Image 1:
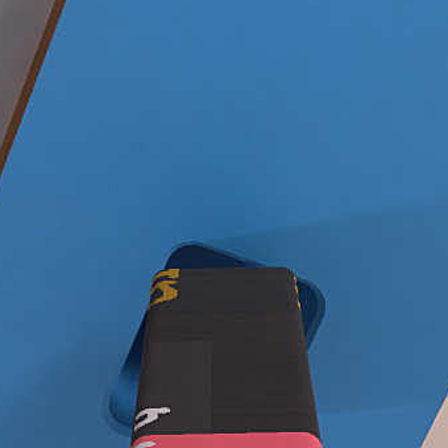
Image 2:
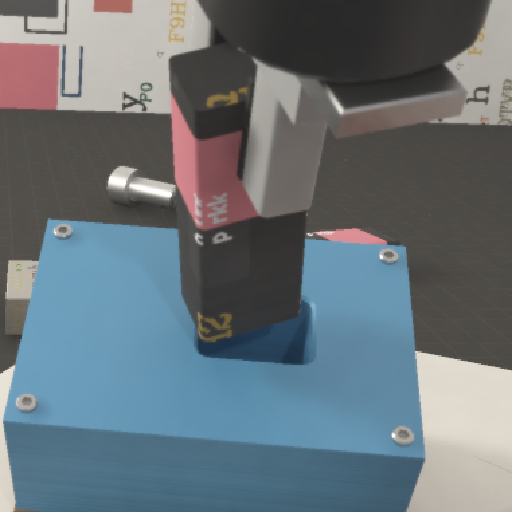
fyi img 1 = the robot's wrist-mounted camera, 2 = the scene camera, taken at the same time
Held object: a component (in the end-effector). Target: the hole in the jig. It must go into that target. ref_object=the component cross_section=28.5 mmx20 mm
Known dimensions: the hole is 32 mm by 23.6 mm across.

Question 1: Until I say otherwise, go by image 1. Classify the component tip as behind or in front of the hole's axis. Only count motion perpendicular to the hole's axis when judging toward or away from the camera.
in front

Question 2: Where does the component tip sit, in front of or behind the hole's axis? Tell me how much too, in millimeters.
in front, 4.6 mm

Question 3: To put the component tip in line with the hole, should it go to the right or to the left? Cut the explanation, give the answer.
left

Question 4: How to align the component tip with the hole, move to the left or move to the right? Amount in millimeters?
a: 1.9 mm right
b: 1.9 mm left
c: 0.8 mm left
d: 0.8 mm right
b

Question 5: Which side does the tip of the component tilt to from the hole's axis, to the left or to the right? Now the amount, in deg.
0 degrees

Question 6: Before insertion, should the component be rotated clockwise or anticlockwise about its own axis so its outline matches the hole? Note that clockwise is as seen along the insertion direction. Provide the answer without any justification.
clockwise

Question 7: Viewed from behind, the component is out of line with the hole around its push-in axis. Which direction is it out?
Counterclockwise

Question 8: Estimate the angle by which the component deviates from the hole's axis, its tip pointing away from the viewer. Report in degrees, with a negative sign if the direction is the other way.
4

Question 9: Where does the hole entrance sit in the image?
(212, 358)

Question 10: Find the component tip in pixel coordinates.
(225, 363)

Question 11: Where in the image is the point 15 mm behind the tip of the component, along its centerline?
(226, 415)

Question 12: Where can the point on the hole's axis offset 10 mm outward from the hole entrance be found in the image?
(212, 395)

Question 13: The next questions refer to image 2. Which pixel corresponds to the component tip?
(240, 302)

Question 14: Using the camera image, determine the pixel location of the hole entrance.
(255, 325)

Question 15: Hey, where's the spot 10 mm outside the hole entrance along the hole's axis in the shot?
(258, 302)

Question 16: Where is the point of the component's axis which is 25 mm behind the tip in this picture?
(240, 242)

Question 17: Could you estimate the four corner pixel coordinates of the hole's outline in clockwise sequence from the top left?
(201, 289), (312, 298), (313, 363), (195, 354)

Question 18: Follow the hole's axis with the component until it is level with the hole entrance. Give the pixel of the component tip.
(237, 323)

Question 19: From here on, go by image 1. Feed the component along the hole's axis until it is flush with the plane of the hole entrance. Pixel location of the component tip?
(224, 330)

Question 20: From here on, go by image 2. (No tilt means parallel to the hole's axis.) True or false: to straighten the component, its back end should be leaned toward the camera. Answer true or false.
false

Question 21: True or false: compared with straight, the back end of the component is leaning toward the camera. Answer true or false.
true
